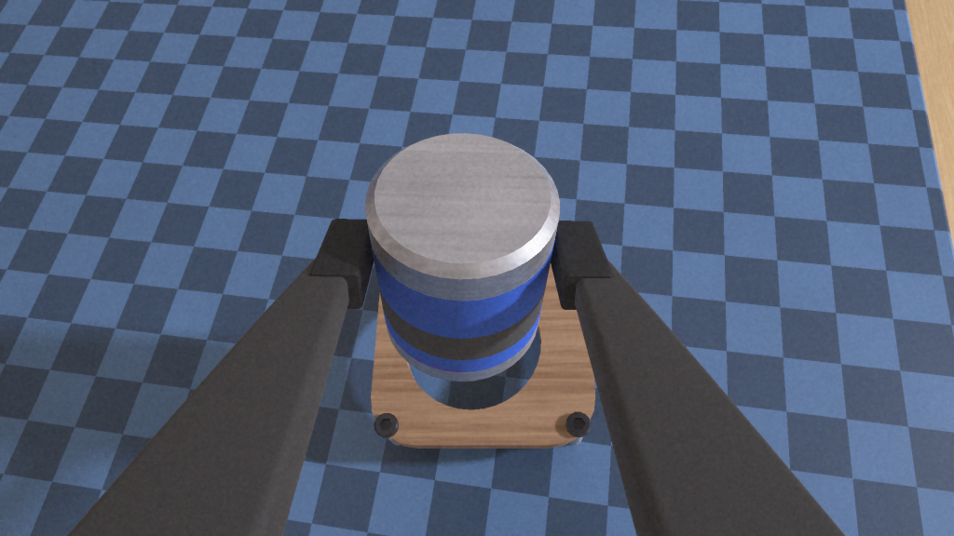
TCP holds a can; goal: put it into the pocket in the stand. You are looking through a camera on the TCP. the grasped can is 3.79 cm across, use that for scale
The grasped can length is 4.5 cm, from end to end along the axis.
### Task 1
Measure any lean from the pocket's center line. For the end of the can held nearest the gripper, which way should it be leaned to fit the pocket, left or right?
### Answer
left

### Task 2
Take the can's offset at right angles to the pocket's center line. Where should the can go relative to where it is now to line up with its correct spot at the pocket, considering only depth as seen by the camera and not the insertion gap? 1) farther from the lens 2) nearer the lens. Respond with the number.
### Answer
1

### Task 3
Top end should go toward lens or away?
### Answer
toward

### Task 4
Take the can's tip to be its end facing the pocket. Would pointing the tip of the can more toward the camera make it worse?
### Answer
Yes

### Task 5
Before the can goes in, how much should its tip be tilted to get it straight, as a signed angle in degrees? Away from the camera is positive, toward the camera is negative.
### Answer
+9°
